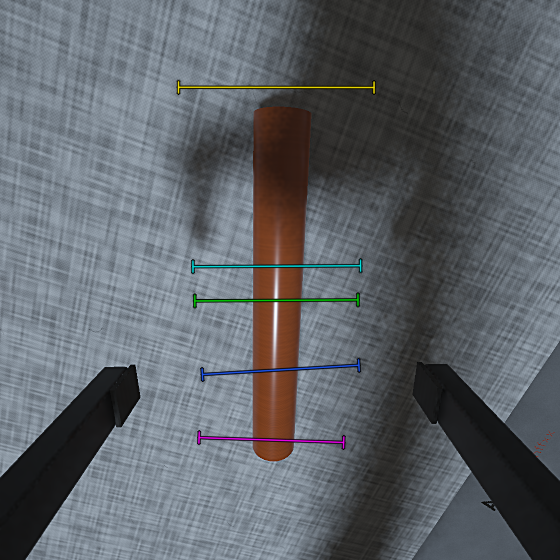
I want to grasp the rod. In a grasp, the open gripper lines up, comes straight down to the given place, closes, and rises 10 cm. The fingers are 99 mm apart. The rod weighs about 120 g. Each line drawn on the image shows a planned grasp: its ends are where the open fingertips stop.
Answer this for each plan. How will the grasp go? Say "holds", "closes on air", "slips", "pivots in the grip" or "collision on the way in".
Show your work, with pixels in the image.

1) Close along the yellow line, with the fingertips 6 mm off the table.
Open fingertips: [178, 87] and [374, 87]
Way in: clear.
Between the pads: nothing. They close 6 mm to the side of it.
Answer: closes on air
